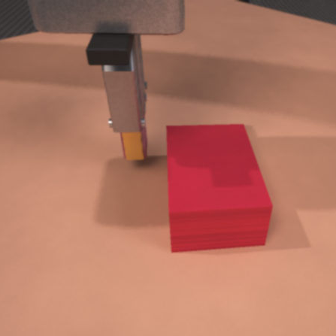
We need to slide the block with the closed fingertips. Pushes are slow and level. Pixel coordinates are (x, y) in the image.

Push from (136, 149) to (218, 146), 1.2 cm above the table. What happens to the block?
It slides, and turns clockwise by about 40° (seen from above).
